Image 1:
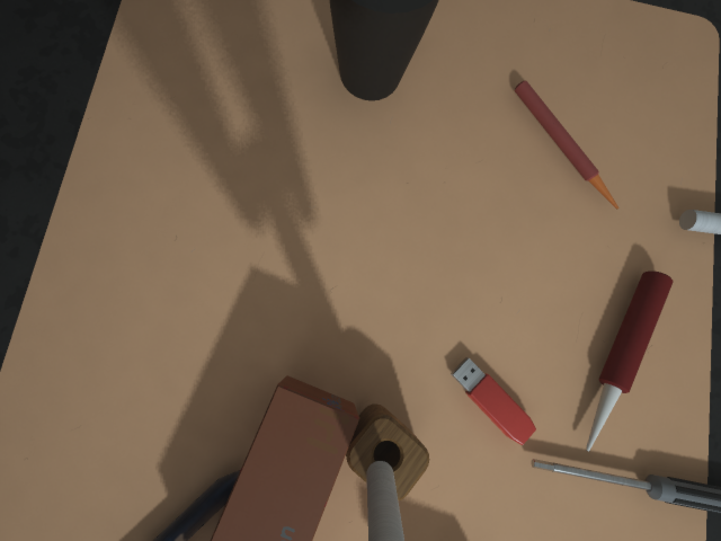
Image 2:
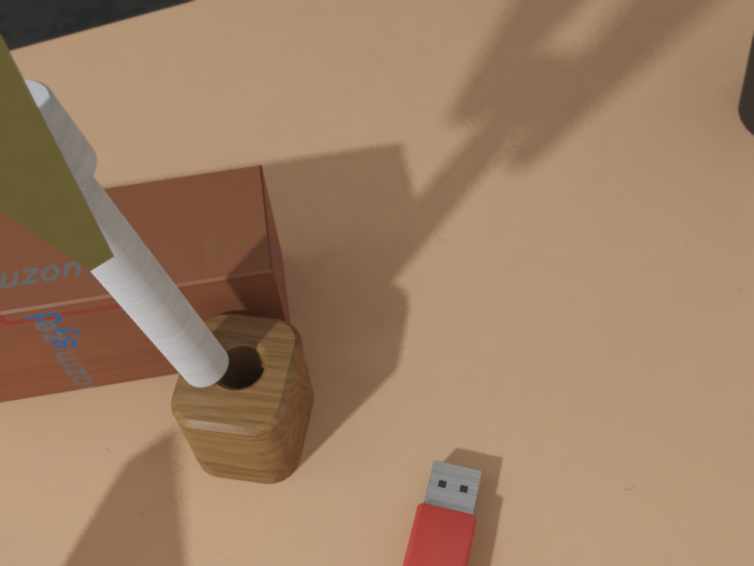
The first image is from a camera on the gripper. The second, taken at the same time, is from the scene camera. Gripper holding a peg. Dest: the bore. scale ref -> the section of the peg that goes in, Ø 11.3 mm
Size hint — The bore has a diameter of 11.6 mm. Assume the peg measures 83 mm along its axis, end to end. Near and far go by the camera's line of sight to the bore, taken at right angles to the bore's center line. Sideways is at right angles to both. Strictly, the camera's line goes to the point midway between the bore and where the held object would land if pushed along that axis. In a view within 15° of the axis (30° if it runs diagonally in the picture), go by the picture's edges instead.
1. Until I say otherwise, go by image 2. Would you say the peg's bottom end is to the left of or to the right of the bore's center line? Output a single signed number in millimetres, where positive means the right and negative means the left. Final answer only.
-7
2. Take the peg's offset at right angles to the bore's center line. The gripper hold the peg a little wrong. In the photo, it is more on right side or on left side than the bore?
Left side
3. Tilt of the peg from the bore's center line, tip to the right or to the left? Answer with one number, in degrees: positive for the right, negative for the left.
10
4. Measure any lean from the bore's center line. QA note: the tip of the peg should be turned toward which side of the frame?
Left
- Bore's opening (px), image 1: (387, 455)
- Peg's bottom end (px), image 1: (380, 474)
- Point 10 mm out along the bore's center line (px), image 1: (391, 462)
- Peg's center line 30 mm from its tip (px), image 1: (384, 518)
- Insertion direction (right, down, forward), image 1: [-0.08, 0.16, 0.98]
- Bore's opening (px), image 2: (239, 364)
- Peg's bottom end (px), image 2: (206, 365)
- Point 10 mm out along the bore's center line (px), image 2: (231, 342)
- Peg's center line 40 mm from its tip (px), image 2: (128, 269)
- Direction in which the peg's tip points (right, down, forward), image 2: [0.23, 0.56, 0.80]
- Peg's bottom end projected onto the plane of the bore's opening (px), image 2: (207, 368)
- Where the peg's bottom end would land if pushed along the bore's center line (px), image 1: (379, 473)
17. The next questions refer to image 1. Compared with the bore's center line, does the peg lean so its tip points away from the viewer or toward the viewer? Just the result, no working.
Toward
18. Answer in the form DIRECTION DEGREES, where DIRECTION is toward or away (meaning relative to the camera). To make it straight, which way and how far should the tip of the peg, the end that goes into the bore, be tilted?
away 7
